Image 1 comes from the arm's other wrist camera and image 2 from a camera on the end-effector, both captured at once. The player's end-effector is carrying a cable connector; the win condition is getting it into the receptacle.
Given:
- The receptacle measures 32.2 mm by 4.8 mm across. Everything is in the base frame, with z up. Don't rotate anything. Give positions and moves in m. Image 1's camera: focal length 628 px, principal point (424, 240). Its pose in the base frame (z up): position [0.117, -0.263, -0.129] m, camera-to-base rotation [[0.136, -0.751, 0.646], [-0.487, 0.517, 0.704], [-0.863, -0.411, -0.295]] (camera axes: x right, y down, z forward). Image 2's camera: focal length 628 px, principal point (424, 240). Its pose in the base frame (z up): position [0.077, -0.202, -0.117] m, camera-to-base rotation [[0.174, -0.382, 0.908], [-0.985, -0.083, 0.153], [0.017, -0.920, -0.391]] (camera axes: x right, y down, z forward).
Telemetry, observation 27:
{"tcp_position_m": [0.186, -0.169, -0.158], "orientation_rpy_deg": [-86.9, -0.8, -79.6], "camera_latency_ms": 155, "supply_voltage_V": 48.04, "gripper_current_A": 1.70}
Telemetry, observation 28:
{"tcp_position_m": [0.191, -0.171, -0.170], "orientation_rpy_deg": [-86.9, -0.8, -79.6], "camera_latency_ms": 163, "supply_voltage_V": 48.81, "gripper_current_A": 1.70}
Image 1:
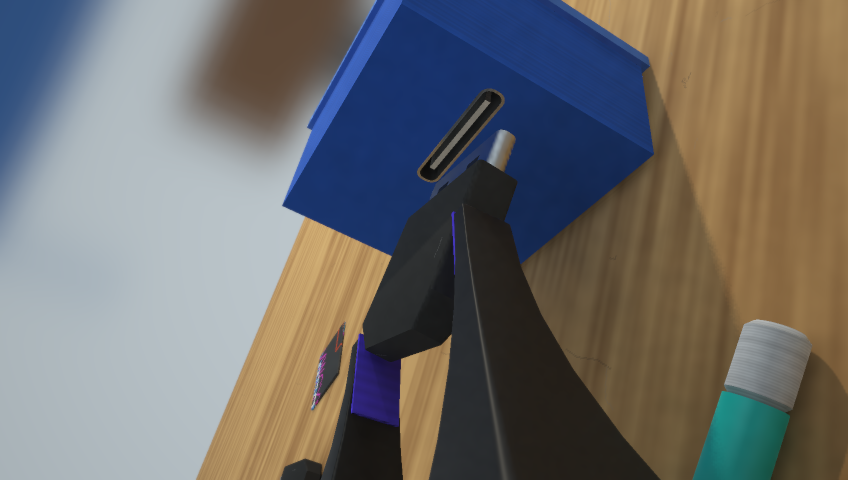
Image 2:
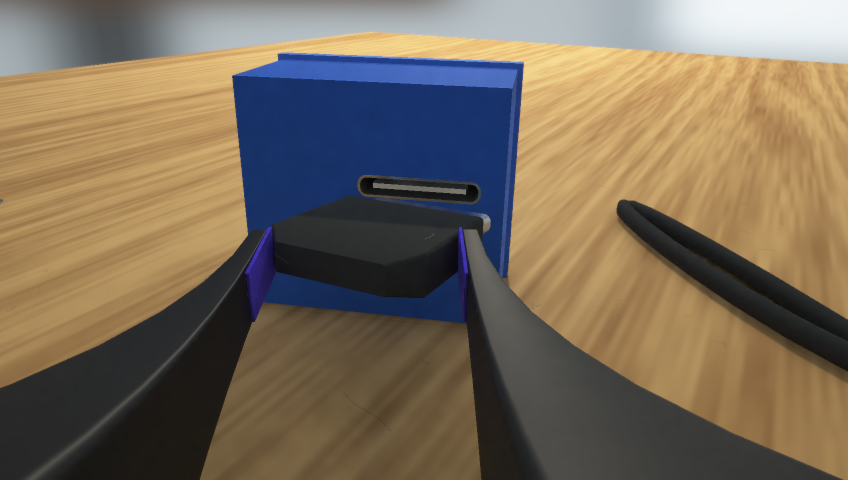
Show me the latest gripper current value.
1.70 A

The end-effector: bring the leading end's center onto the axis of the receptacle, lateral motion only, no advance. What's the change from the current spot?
[0.000, 0.006, 0.002]
